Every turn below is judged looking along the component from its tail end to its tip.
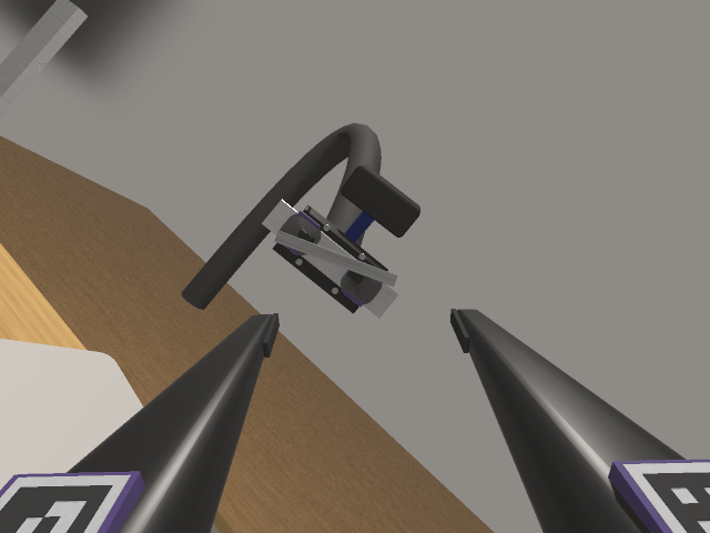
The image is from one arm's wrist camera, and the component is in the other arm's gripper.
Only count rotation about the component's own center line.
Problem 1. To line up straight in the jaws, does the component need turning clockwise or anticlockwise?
Anticlockwise
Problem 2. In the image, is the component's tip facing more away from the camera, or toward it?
Toward
